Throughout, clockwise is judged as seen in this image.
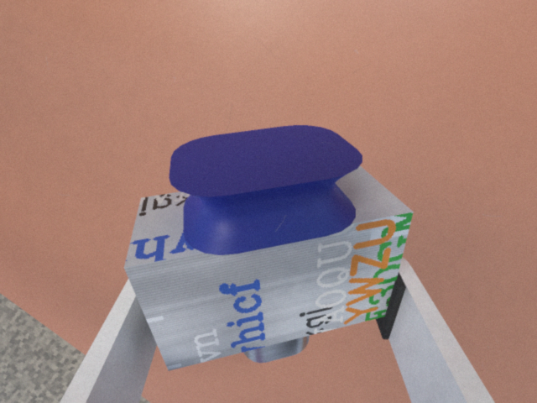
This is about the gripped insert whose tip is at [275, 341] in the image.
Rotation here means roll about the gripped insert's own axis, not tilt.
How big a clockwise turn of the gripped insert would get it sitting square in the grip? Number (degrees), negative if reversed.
13
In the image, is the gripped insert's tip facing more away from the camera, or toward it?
Away
